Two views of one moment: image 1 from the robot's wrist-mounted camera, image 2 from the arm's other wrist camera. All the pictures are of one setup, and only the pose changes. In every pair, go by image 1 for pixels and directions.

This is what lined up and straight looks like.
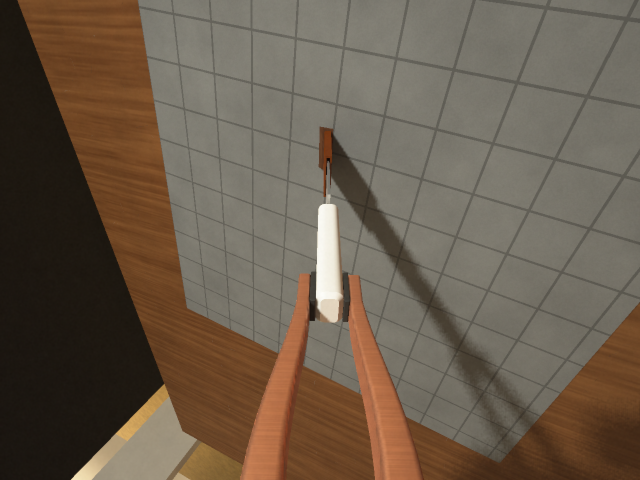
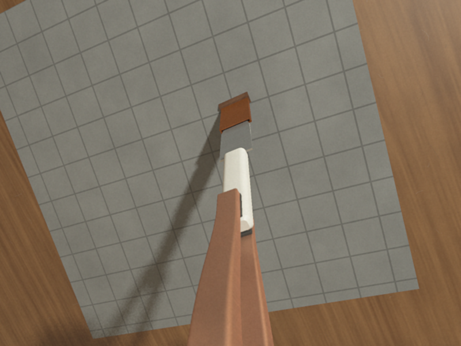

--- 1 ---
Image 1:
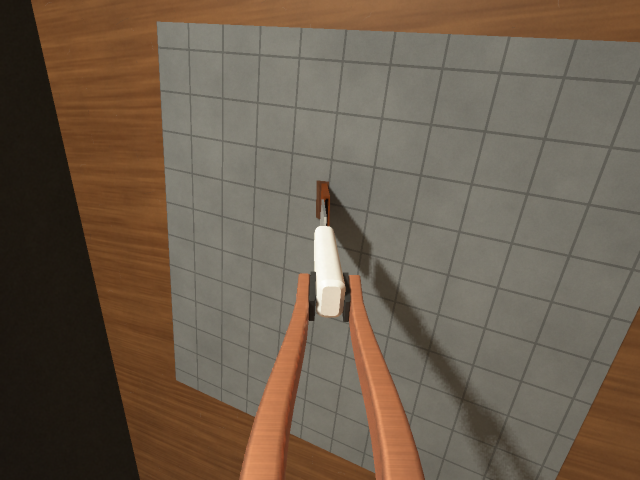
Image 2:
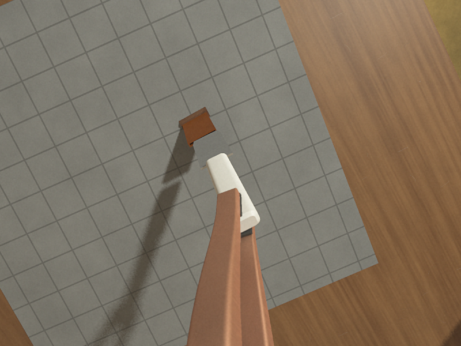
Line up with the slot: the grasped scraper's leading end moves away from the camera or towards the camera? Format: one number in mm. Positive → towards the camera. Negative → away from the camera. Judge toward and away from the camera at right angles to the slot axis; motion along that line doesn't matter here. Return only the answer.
-4
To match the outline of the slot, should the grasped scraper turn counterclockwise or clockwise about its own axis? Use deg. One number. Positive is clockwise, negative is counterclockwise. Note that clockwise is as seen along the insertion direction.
-3
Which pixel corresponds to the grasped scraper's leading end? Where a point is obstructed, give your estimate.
(321, 215)
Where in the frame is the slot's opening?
(326, 216)
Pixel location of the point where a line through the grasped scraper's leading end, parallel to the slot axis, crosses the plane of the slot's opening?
(320, 211)
